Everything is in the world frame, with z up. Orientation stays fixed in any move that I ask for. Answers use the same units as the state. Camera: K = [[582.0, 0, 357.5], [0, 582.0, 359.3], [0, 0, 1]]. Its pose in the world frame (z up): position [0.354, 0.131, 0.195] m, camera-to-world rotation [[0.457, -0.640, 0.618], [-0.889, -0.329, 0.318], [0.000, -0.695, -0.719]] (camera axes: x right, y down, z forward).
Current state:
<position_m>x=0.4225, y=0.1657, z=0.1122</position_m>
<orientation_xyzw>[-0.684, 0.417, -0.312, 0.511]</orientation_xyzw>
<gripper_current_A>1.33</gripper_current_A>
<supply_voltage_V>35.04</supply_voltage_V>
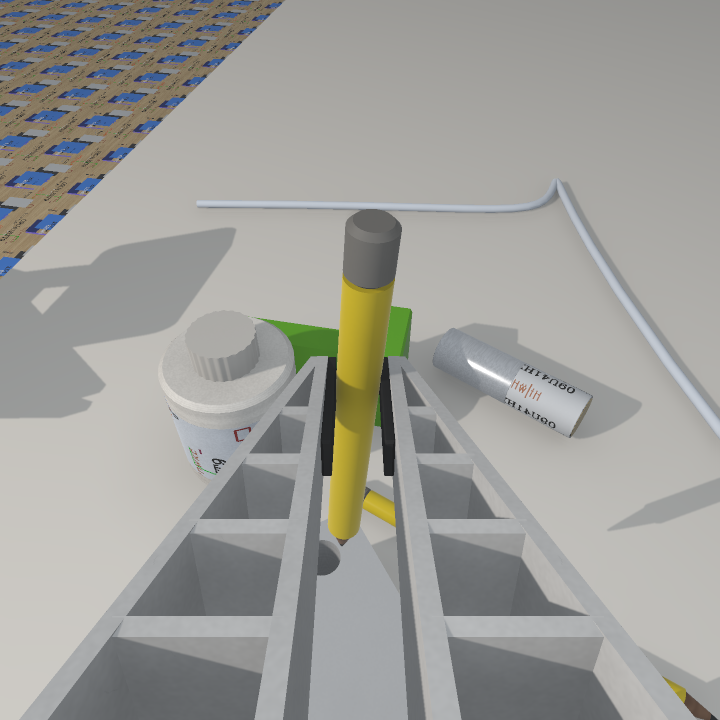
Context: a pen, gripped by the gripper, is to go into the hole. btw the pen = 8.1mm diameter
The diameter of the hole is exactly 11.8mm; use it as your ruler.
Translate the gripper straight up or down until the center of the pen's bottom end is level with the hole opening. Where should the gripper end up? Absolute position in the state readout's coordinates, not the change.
x=0.4225, y=0.1657, z=0.0815
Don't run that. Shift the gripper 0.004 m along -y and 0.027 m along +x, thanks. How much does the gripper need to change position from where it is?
x=0.0270, y=-0.0040, z=0.0000
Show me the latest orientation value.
[-0.684, 0.417, -0.312, 0.511]
